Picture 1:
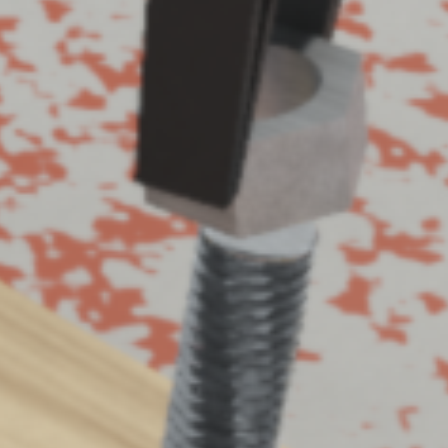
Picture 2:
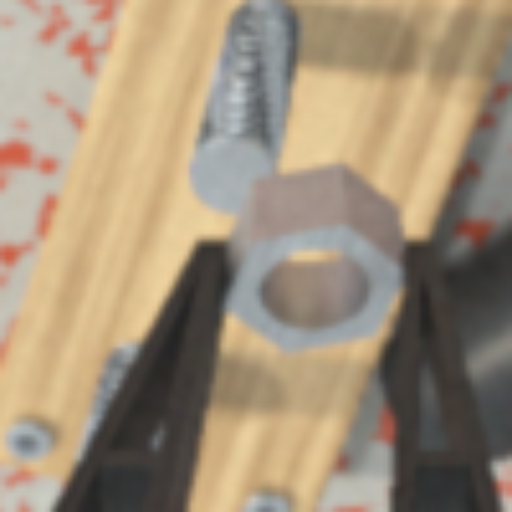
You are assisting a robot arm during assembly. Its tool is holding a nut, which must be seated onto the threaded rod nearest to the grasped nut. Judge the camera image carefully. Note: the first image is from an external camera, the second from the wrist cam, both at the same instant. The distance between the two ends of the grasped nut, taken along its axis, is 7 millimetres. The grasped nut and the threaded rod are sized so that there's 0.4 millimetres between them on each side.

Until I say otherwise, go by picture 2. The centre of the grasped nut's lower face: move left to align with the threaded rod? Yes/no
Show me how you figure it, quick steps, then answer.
Leading end at [314, 223], threaded rod at [231, 178]
Gap along the axis ≈ 8.2 mm
Pushed straight on, it lands at [321, 165]
Its miss has a component of 86.4 px right
Scale that way ≈ 11.42 px/mm
Offset = 86.4 / 11.42 = 7.6 mm
Answer: yes
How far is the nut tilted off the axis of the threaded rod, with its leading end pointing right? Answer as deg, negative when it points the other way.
-7
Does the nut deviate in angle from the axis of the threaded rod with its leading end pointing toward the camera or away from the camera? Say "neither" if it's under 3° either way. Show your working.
If it were straight, the nut would be seen about 36° from end-on
It's seen about 47° from end-on
Its back end leans 47 - 36 = 11° away from the camera, so its leading end points toward the camera
Answer: toward
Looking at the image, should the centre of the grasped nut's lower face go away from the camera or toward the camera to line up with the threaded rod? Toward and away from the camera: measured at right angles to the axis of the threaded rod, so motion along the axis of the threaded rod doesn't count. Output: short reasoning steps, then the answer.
Picture 2: leading end at [314, 223], threaded rod at [231, 178]
Picture 1: leading end at [257, 176], threaded rod at [260, 223]
Let g be the gap along the axis, d the offset away from picture 2's camera, and s the offset to the right in picture 2
s ≈ 7.6 mm
In picture 2 it looks 2.2 mm out along the axis: 0.57 g + 0.82 d - 0.03 s = 2.2
In picture 1 it looks 2.8 mm out along the axis: 0.85 g + 0.21 d - 0.48 s = 2.8
Solving: g = 8.3 mm, d = -2.8 mm
Answer: away
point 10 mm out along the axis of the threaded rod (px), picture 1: [283, 89]
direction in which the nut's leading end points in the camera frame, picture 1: [0.06, 0.80, 0.60]
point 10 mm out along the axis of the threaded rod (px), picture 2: [215, 250]
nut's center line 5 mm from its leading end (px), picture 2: [314, 272]
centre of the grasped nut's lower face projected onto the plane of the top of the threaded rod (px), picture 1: [238, 287]
